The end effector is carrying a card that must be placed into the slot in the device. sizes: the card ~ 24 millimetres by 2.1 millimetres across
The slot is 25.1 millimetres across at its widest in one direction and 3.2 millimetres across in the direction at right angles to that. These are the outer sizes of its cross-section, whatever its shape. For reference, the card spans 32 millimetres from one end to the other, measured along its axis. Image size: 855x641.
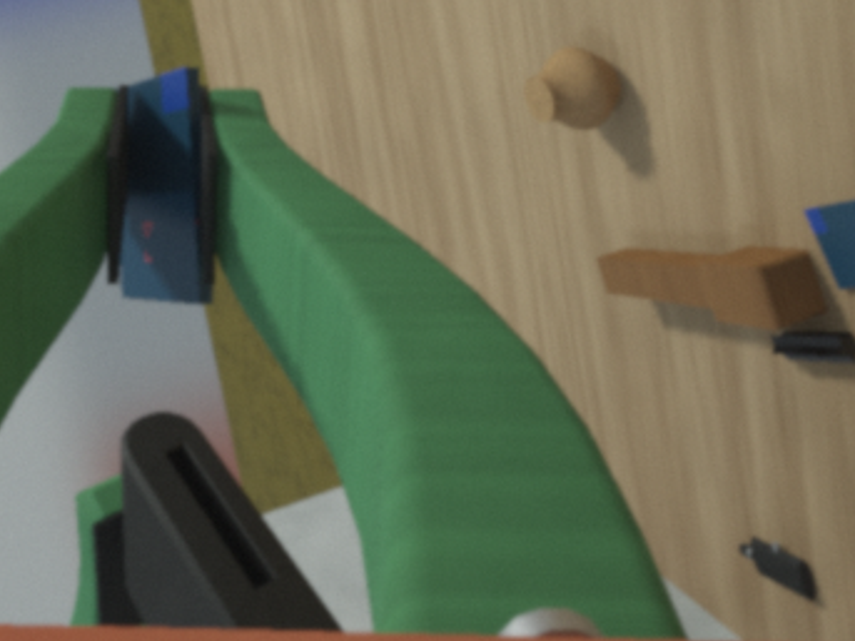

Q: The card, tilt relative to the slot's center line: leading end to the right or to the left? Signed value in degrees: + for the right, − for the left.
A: +4

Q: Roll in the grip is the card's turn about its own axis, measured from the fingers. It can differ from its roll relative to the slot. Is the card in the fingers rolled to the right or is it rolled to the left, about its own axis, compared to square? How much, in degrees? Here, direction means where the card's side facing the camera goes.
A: Right, 28 degrees

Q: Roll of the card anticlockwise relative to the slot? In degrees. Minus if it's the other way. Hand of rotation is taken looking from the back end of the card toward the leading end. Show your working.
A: Across its leading end, its midline runs from (158, 301) to (171, 300)
Matched to the slot, that would run from (158, 301) to (171, 300)
So it's rolled about 0°
Answer: 0

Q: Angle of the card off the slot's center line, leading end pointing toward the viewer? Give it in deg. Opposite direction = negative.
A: +39

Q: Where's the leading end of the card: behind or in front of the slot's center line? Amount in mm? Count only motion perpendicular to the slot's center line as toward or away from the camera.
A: Behind, 13.4 mm

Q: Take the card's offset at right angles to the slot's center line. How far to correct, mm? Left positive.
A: -7.7 mm

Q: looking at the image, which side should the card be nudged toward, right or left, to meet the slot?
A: right

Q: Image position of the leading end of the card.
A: (164, 300)

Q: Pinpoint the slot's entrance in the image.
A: (217, 511)

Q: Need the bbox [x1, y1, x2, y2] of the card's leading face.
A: [121, 297, 213, 305]

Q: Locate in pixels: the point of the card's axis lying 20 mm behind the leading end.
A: (157, 160)

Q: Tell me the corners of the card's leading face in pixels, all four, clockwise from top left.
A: (121, 298), (134, 297), (213, 303), (199, 305)

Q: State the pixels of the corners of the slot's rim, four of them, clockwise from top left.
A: (165, 452), (183, 444), (275, 577), (255, 588)

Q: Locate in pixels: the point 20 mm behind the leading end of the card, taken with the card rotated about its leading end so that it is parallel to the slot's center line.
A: (163, 188)

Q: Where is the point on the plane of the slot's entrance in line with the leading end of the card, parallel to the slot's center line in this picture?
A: (166, 434)

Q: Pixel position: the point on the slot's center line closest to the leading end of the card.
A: (220, 373)

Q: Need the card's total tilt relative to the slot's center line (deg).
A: 39 degrees
